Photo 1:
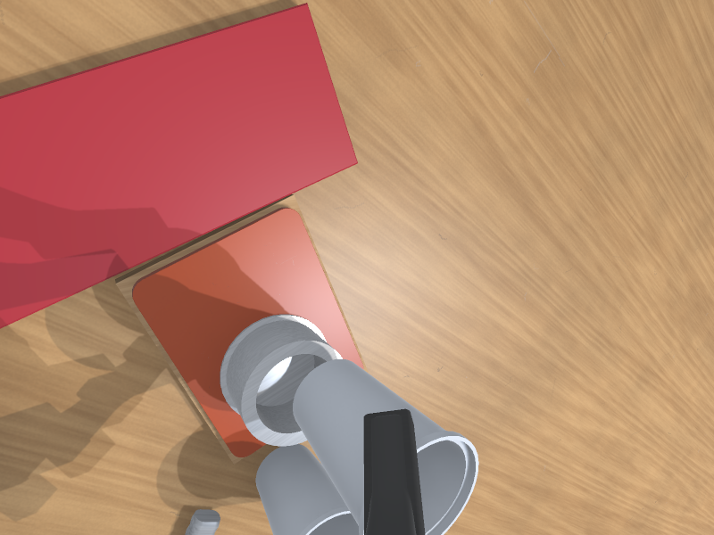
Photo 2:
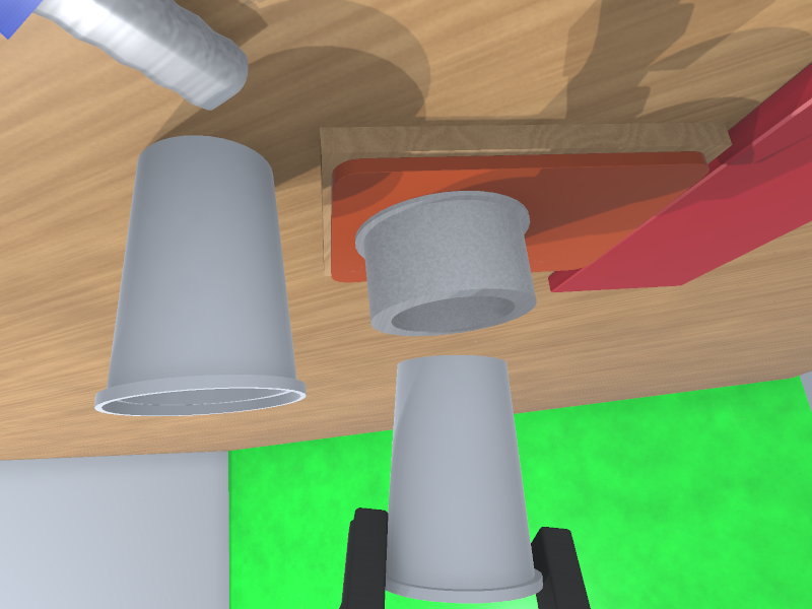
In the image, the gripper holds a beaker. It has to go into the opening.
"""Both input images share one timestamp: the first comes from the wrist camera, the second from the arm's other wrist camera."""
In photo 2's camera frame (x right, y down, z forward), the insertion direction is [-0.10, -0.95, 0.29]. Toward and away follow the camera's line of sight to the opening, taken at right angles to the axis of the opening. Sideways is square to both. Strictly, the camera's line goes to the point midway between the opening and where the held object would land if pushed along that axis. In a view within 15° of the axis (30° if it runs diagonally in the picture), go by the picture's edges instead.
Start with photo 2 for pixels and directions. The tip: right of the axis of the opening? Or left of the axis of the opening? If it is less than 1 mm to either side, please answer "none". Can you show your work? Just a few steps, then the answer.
Tip at (451, 365), opening at (452, 315)
Gap along the axis ≈ 10.3 mm
Pushed straight in, it lands at (445, 324)
Its miss has a component of 7.9 px left
Scale that way ≈ 4.14 px/mm
Offset = 7.9 / 4.14 = 1.9 mm
Answer: left
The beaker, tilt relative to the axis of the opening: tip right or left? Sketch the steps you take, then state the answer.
Tip at (451, 365)
30 mm back along its center line: (455, 496)
If it were straight, that would be at (469, 495)
The difference has a component of 13.3 px left
At about 4.42 px/mm, that's 13.3 / 4.42 = 3.0 mm
Its back end leans asin(3.0 / 30) = 6° that way, so its tip points right
Answer: right
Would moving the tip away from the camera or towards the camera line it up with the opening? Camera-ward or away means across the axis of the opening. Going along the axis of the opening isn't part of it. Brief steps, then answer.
Photo 2: tip at (451, 365), opening at (452, 315)
Photo 1: tip at (329, 395), opening at (297, 394)
Let g be the gap along the axis, d the offset away from photo 2's camera, and s the offset to the right in photo 2
s ≈ -1.9 mm
In photo 2 it looks 11.8 mm out along the axis: 0.97 g + 0.25 d = 11.8
In photo 1 it looks 7.5 mm across the axis (right is positive): 0.99 d - 0.1 s = 7.5
Solving: g = 10.3 mm, d = 7.4 mm
Answer: towards
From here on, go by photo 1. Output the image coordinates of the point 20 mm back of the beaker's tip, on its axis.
(363, 432)
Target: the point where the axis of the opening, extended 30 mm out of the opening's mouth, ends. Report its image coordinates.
(337, 444)
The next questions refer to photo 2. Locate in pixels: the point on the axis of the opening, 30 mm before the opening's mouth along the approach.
(471, 447)
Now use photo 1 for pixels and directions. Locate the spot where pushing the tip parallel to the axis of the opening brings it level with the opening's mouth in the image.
(316, 381)
